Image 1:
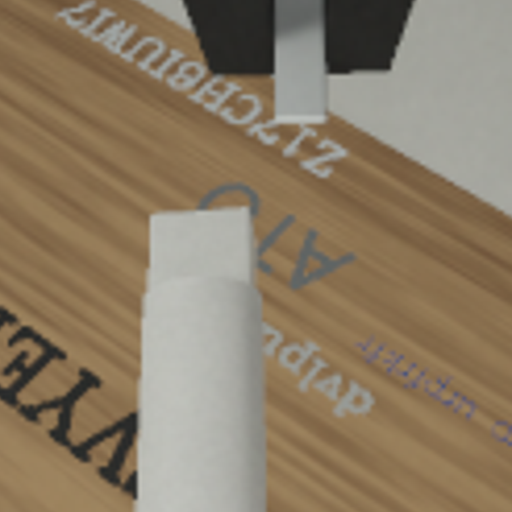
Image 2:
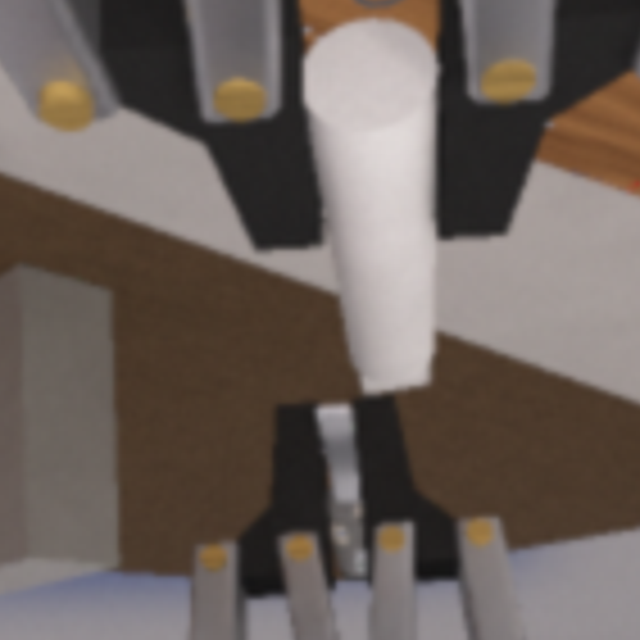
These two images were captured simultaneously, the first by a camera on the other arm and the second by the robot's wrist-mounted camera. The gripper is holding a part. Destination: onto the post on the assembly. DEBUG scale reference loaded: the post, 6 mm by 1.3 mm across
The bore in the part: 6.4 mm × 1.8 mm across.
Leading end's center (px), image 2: (393, 371)
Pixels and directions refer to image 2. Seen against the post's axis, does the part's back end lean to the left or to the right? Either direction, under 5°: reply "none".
none
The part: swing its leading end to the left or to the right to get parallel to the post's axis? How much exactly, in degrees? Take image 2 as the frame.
1° left
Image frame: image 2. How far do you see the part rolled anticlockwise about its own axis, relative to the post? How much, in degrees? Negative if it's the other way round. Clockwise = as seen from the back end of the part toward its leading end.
+3
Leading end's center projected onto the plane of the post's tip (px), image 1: (206, 124)
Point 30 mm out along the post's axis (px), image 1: (302, 365)
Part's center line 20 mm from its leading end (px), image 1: (202, 391)
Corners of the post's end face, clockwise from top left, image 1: (274, 118), (326, 117), (326, 124), (274, 126)
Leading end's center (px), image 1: (203, 224)
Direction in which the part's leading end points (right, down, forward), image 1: [-0.01, -0.92, 0.39]
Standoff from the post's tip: 13 mm
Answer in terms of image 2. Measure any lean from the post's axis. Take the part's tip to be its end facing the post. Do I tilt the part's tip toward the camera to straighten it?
Yes.
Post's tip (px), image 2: (333, 408)
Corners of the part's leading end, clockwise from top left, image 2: (358, 359), (424, 348), (429, 384), (363, 394)
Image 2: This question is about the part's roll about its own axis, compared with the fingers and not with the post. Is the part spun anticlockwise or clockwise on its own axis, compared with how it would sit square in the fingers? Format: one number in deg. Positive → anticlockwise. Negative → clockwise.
+6
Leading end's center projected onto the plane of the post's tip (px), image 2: (394, 402)
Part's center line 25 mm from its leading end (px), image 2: (388, 305)
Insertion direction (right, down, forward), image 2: [0.06, 0.19, 0.98]
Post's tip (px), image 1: (300, 121)
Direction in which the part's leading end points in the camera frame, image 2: [0.09, 0.15, 0.99]
